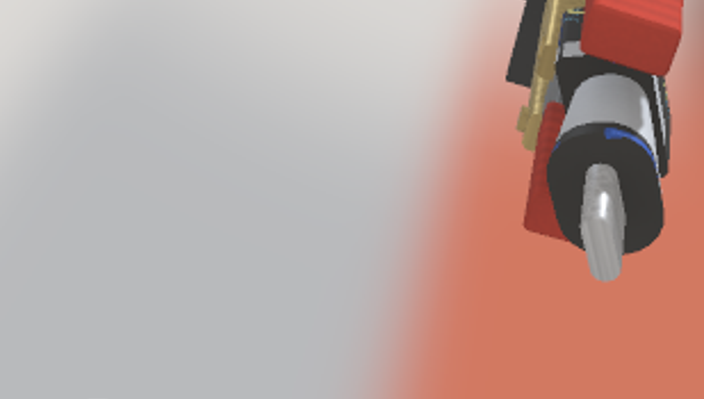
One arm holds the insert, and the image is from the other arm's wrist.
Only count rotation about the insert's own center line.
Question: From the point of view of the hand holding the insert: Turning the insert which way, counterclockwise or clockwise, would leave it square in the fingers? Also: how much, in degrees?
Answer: 26° counterclockwise
